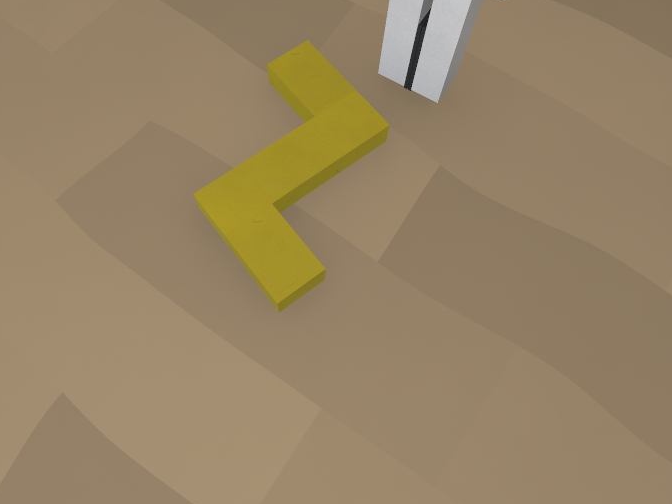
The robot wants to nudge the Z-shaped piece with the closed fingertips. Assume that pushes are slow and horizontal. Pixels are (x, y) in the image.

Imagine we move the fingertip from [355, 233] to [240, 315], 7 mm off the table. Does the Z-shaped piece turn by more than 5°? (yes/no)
yes
